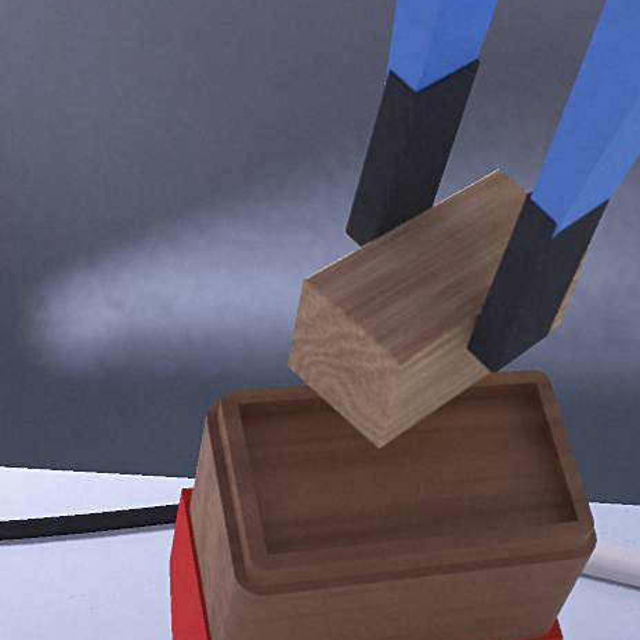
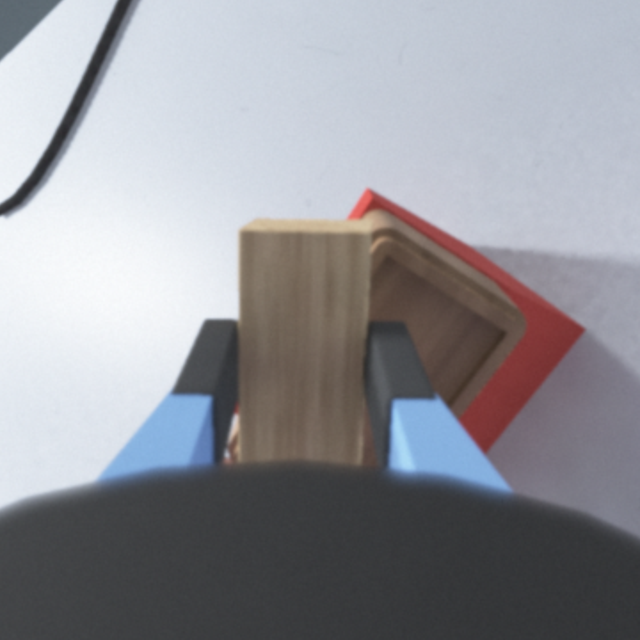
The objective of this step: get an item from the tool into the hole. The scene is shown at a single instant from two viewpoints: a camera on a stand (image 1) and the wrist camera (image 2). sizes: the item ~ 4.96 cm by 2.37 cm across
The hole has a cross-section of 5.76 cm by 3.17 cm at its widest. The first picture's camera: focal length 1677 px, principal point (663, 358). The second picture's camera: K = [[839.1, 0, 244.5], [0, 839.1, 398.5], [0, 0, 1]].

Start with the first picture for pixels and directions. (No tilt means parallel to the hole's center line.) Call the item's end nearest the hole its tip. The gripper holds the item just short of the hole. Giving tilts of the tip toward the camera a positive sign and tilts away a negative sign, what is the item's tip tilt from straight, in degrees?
+3.7°
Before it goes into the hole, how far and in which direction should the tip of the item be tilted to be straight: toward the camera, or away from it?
3.7° away from the camera
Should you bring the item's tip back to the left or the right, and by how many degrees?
The left, 2.0°
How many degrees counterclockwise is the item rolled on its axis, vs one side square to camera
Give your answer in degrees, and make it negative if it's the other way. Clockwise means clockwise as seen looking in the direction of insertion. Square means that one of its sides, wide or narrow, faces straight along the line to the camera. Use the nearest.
-32.9
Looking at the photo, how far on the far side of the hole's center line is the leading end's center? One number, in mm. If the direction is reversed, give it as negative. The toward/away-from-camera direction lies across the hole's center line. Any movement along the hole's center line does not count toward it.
21
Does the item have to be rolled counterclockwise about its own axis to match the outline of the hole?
No
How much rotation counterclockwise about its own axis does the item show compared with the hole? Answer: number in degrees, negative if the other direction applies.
31.9
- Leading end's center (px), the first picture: (429, 345)
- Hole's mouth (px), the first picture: (410, 463)
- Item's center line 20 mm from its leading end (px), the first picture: (449, 273)
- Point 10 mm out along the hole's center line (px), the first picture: (421, 433)
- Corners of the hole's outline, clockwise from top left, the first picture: (237, 403), (536, 382), (578, 521), (267, 555)
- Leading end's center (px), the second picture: (310, 337)
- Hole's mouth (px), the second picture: (371, 399)
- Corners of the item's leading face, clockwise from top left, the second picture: (256, 217), (372, 219), (362, 449), (255, 443)
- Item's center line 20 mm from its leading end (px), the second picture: (302, 360)
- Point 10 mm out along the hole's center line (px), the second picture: (373, 414)
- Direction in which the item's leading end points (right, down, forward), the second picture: [0.16, -0.29, 0.94]
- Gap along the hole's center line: 8 mm
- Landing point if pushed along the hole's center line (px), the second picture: (311, 327)
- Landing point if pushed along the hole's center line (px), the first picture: (420, 370)
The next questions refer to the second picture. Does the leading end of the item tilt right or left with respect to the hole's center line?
Right
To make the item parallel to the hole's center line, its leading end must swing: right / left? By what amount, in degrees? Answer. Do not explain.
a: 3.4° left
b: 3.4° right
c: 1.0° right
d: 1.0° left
a
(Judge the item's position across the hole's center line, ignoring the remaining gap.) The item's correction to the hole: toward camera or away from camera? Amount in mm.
Away from camera, 17 mm.
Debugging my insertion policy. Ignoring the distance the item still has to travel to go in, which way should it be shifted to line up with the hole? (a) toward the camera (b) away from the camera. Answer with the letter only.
b
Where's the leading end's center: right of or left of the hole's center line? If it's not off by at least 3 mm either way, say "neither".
Left
